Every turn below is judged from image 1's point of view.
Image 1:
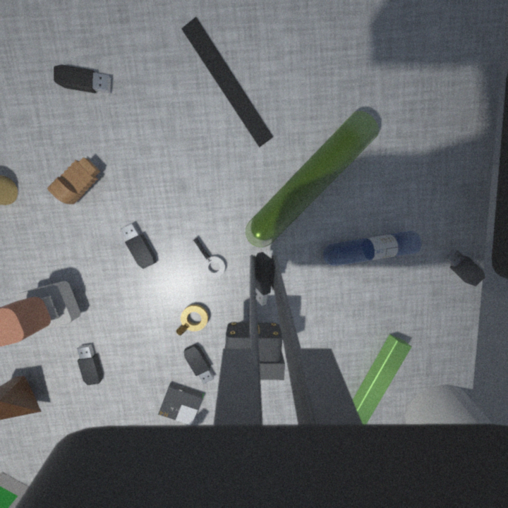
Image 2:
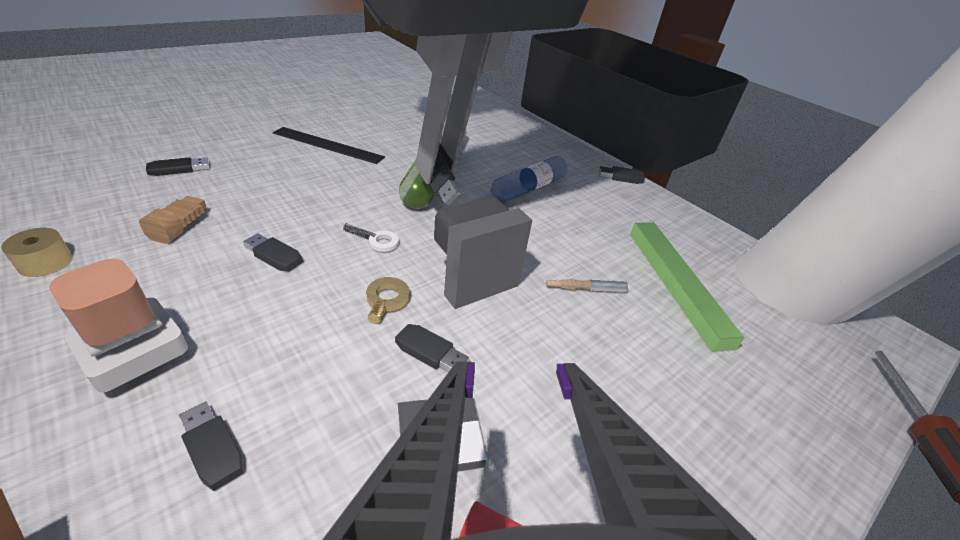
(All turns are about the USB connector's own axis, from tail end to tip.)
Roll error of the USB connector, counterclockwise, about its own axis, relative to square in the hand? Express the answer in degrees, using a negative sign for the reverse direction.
+29

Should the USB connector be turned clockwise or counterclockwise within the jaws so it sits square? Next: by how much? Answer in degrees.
Clockwise, 29°
